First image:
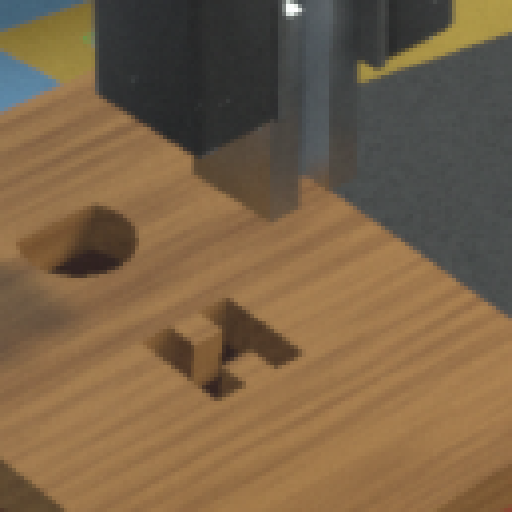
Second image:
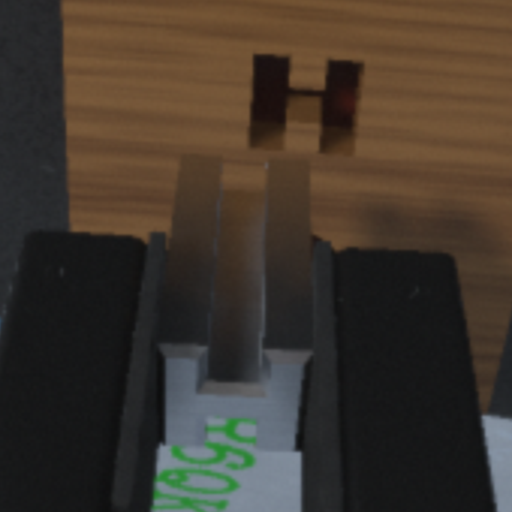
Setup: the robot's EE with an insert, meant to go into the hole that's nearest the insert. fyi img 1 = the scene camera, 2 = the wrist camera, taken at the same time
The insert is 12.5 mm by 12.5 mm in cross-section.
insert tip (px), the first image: (275, 180)
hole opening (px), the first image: (222, 348)
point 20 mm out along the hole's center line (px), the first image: (233, 207)
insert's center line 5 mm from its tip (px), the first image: (274, 143)
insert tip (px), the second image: (242, 202)
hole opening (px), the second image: (305, 106)
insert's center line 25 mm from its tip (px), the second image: (233, 384)
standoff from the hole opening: 21 mm
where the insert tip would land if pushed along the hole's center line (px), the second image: (254, 103)
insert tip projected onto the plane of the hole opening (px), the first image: (262, 325)

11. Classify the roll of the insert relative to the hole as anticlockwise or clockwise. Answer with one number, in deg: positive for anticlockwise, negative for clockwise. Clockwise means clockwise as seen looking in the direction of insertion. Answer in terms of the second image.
0

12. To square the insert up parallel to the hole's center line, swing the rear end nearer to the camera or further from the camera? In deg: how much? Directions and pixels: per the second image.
nearer, 4°

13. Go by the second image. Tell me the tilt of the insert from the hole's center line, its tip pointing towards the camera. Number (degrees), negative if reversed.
4
